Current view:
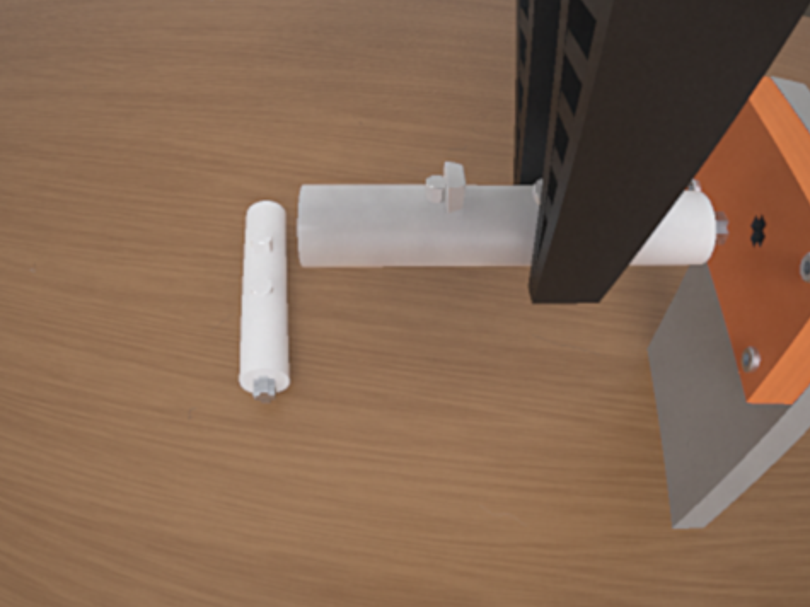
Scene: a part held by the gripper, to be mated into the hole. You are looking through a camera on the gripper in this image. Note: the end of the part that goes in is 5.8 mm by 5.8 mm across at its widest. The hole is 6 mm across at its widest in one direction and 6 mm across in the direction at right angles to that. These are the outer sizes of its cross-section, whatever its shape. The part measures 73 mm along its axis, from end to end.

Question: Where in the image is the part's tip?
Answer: (721, 228)
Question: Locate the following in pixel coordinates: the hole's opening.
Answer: (758, 231)
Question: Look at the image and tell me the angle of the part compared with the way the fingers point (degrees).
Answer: 90
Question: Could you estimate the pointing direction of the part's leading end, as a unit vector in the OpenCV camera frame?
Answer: [1.00, 0.00, 0.04]
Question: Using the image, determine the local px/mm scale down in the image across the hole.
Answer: 5.5
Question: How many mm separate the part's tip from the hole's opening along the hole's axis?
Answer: 7.4 mm
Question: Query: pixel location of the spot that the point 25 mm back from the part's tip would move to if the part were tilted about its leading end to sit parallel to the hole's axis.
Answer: (591, 212)
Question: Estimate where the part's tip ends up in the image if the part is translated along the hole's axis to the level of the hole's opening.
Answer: (755, 232)
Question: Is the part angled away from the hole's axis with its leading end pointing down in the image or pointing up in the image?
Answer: Up
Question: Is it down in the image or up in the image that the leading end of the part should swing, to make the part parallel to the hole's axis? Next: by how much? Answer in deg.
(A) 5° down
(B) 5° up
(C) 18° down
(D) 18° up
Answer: A
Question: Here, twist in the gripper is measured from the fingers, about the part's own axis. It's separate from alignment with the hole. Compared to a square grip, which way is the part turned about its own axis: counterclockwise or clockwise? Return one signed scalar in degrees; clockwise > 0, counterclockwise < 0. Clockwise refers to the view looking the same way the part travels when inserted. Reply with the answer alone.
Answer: 0
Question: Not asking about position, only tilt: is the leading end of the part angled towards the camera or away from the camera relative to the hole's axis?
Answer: Away
